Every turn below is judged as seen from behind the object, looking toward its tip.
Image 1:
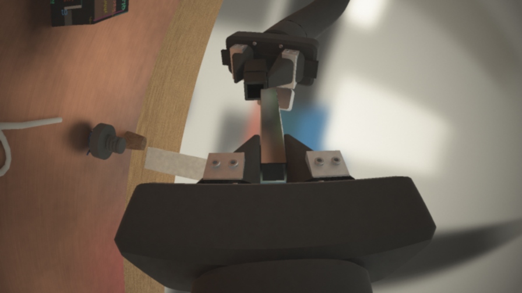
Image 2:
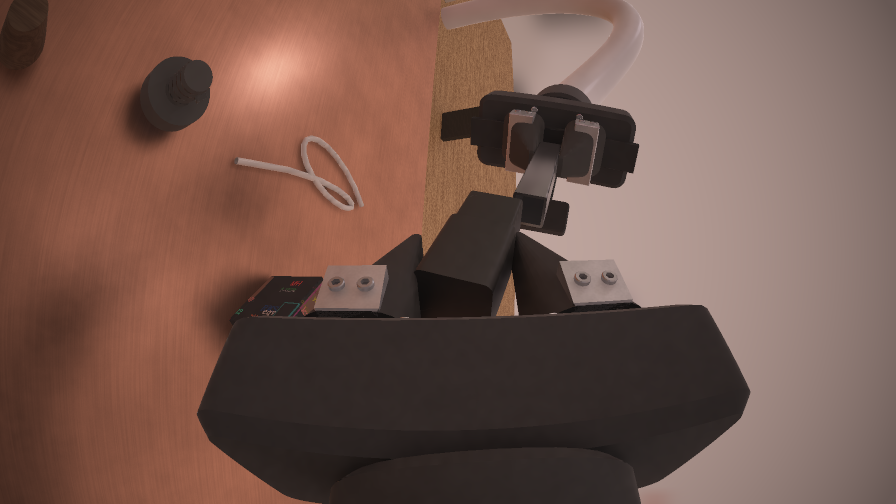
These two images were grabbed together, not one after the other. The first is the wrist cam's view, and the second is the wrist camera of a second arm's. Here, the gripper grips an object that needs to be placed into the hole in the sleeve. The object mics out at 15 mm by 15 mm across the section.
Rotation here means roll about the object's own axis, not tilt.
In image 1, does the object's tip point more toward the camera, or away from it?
Away
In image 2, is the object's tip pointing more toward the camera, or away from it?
Toward
